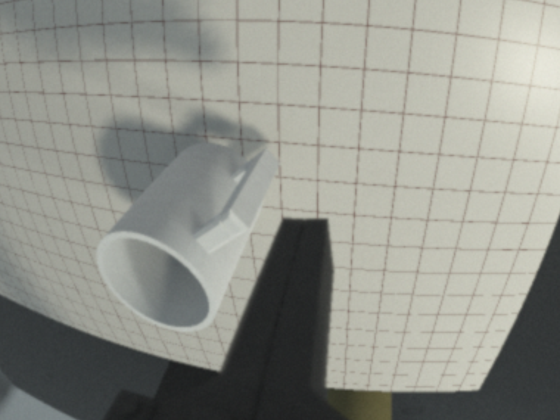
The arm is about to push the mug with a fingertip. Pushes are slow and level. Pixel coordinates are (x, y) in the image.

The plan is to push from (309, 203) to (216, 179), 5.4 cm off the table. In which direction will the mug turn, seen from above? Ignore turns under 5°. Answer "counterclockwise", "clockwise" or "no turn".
counterclockwise
